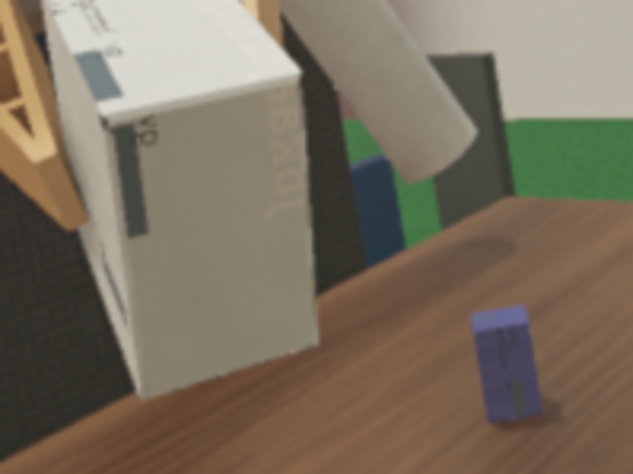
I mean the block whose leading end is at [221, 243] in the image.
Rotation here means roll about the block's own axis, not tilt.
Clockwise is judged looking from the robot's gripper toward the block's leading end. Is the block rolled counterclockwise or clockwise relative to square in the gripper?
counterclockwise

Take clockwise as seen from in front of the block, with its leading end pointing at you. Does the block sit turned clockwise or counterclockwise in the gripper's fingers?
clockwise
